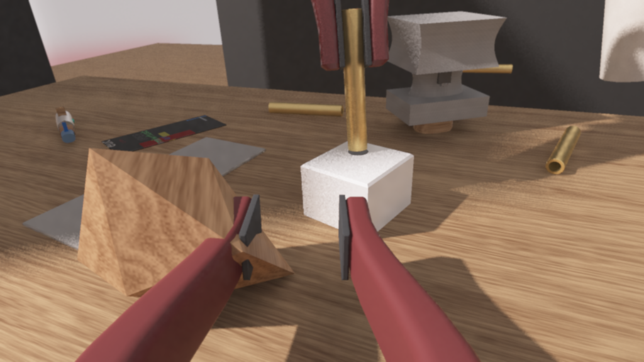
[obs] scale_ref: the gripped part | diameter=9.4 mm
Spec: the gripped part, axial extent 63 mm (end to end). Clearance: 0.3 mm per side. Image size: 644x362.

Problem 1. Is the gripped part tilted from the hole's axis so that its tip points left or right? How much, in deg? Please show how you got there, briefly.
Tip at (357, 148)
50 mm back along its center line: (352, 41)
If it were straight, that would be at (357, 42)
The difference has a component of 5.2 px left
At about 2.27 px/mm, that's 5.2 / 2.27 = 2.3 mm
Its upper end leans asin(2.3 / 50) = 3° that way, so its tip points right
Final answer: 3° right
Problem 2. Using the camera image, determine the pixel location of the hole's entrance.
(358, 151)
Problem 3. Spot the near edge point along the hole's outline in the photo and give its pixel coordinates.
(358, 155)
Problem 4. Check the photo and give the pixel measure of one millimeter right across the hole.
2.0
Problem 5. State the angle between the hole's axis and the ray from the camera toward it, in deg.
67
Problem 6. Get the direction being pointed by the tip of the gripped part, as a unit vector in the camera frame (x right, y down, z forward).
[0.08, 0.93, 0.36]
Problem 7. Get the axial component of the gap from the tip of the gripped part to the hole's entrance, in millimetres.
1.1
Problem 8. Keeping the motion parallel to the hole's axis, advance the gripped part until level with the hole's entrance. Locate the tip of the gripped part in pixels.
(357, 150)
